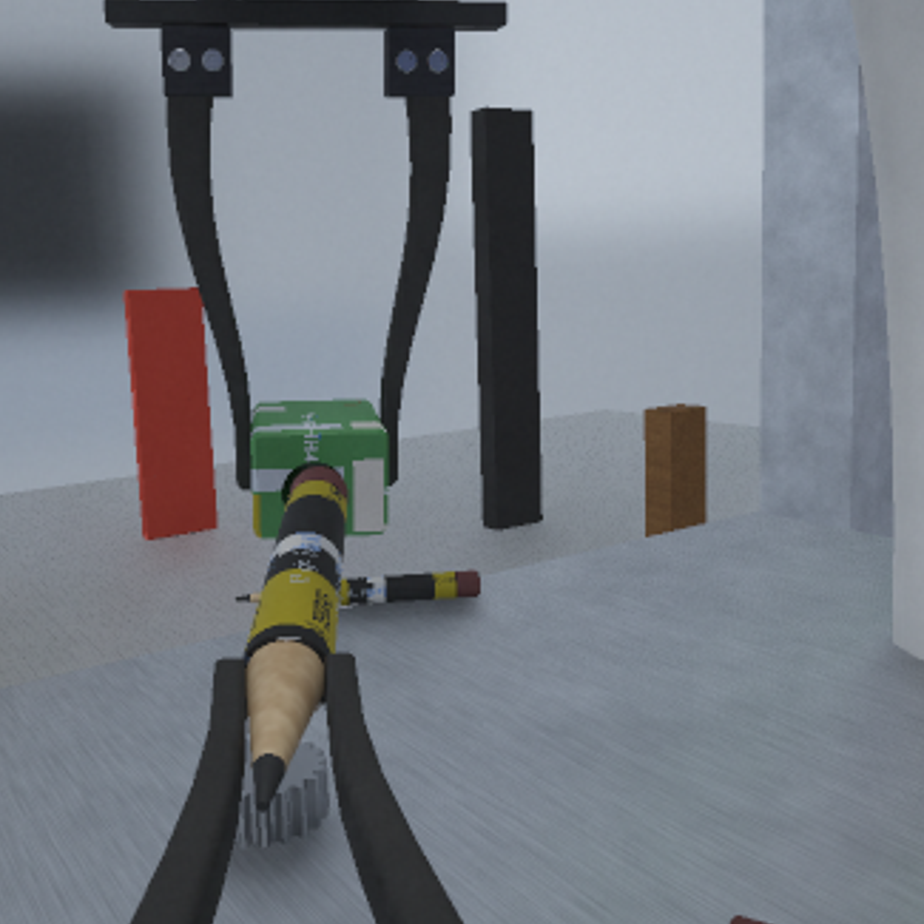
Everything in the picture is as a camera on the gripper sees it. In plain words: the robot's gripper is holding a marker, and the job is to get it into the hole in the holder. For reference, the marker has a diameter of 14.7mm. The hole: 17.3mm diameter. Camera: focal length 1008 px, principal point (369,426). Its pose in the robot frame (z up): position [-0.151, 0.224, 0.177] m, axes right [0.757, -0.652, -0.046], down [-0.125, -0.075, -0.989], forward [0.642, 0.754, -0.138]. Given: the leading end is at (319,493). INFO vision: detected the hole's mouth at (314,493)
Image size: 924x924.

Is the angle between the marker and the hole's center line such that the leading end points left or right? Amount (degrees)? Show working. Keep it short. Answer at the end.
Leading end at (319,493)
50 mm back along its center line: (307,561)
If it were straight, that would be at (330,559)
The difference has a component of 23.5 px left
At about 4.84 px/mm, that's 23.5 / 4.84 = 4.9 mm
Its rear end leans asin(4.9 / 50) = 6° that way, so its leading end points right
Answer: Right, 6°
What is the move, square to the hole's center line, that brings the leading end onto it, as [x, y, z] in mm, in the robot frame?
[-0.8, 0.8, -2.3]
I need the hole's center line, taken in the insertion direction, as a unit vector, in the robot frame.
[0.58, 0.81, 0.07]
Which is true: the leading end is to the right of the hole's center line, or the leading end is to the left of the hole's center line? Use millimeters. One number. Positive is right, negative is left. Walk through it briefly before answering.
Leading end at (319,493), hole at (314,493)
Gap along the axis ≈ 8.0 mm
Pushed straight in, it lands at (318,485)
Its miss has a component of 5.2 px right
Scale that way ≈ 3.81 px/mm
Offset = 5.2 / 3.81 = 1.4 mm
Answer: +1.4
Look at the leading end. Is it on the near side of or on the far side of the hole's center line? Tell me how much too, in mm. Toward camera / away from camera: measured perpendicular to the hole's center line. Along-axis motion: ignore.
Near side, 2.1 mm
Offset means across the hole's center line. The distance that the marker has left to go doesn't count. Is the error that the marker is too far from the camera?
No
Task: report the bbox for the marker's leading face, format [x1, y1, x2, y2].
[294, 469, 344, 517]
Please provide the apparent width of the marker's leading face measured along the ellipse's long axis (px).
50 px
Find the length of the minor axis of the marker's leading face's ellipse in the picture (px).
47 px
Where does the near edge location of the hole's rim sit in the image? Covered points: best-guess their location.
(309,462)
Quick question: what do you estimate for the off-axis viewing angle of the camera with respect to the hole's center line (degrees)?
16°
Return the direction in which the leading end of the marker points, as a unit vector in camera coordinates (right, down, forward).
[0.00, -0.21, 0.98]
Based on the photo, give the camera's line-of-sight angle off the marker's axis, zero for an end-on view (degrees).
16°
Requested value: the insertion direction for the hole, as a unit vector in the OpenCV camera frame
[-0.09, -0.21, 0.97]
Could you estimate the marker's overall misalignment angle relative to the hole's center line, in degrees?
6°
